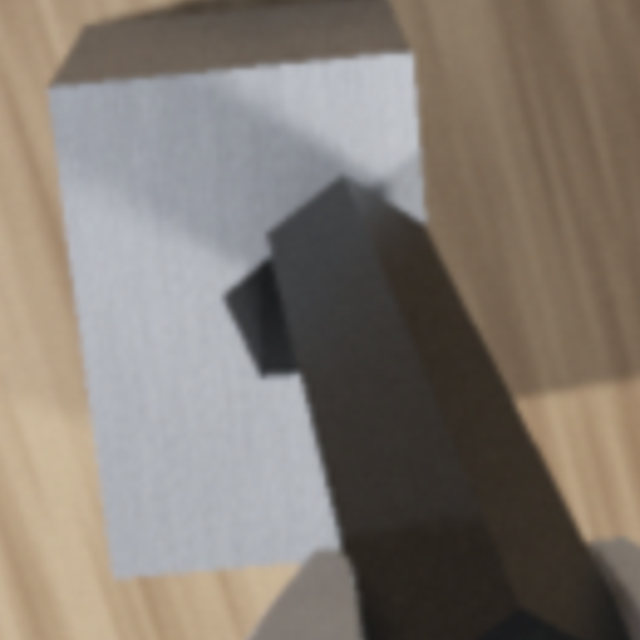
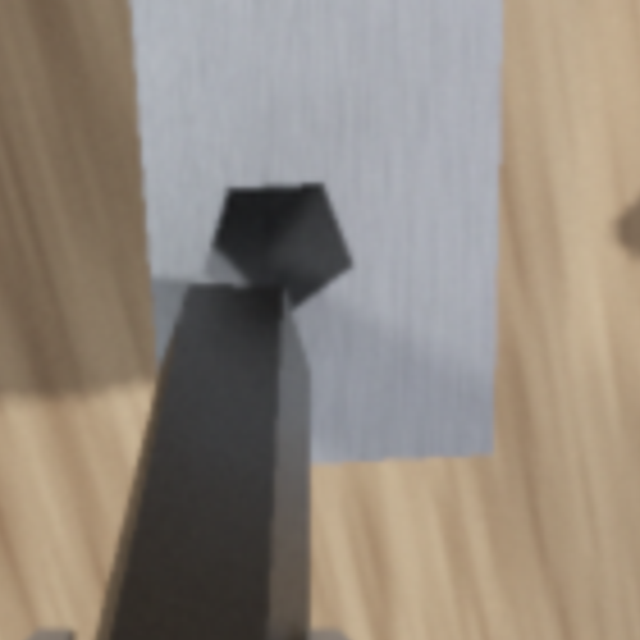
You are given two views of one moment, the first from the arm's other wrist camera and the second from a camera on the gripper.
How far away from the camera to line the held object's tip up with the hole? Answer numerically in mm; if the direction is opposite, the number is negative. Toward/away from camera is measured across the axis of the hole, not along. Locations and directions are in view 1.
11.1
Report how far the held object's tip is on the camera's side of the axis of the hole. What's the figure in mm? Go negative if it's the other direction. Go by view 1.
11.1
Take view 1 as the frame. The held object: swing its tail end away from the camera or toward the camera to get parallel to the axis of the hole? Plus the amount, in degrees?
Toward, 3°
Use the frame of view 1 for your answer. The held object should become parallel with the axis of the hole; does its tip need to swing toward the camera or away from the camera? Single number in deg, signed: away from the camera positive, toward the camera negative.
3
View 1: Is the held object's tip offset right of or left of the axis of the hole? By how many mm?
Right, 6.9 mm
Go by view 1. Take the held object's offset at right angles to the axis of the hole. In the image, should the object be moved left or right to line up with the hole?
Left
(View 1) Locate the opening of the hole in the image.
x=301, y=312
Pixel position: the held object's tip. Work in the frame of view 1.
x=345, y=252
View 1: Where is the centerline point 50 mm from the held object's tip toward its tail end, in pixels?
x=409, y=430
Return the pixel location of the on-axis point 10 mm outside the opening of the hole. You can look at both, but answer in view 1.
x=302, y=339
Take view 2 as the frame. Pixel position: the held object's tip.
x=235, y=345
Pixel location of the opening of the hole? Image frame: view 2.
x=277, y=247
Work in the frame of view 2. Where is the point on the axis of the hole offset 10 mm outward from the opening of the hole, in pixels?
x=282, y=273
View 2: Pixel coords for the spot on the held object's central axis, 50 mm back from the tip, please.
x=214, y=516
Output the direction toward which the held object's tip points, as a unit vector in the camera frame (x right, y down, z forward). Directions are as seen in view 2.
[0.08, -0.32, 0.94]
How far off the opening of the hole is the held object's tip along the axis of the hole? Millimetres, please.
8.3 mm
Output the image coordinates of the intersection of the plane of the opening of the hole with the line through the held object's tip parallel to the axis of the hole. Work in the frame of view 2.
x=233, y=320
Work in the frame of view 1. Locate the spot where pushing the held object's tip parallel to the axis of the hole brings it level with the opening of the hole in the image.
x=342, y=232
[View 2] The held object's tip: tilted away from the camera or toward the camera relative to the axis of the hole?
Away
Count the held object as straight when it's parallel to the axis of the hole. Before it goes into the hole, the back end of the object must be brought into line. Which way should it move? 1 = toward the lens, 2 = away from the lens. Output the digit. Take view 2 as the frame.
2
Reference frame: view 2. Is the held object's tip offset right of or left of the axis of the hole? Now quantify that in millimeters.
Left, 7.7 mm
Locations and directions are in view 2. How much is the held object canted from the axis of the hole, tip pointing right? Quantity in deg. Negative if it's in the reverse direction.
4
